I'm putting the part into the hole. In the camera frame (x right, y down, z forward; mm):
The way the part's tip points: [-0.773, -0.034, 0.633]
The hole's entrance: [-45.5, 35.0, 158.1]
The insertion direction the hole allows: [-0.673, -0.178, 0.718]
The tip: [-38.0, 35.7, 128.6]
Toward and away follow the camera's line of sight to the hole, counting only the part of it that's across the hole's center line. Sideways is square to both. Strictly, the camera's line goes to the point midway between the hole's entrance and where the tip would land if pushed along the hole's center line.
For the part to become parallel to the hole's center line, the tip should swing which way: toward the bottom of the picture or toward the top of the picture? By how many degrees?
Up, 11°

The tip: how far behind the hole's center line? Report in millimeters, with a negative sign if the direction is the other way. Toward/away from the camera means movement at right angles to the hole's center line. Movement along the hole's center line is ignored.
-14

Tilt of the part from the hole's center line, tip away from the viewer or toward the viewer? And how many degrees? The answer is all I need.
0°
